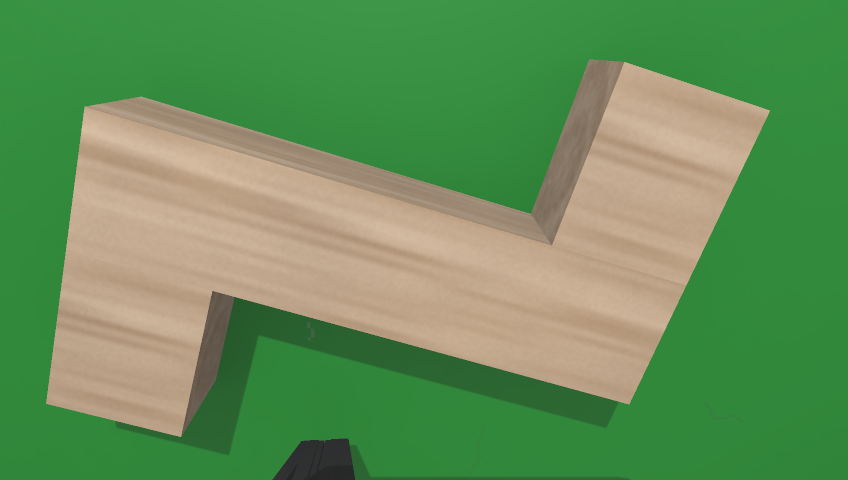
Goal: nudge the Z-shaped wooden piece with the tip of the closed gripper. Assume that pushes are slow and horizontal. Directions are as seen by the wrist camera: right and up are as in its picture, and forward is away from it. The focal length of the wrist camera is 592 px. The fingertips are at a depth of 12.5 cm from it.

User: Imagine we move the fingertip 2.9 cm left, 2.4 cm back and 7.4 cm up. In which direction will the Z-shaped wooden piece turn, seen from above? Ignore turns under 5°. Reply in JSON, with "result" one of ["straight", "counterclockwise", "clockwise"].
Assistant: {"result": "clockwise"}
